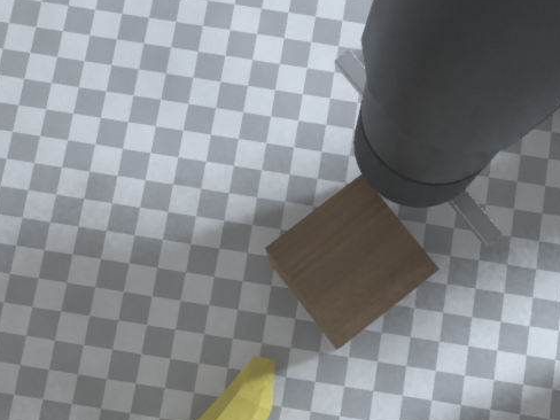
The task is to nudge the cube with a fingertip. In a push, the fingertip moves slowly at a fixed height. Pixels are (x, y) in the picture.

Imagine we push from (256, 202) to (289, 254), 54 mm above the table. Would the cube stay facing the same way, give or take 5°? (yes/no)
no
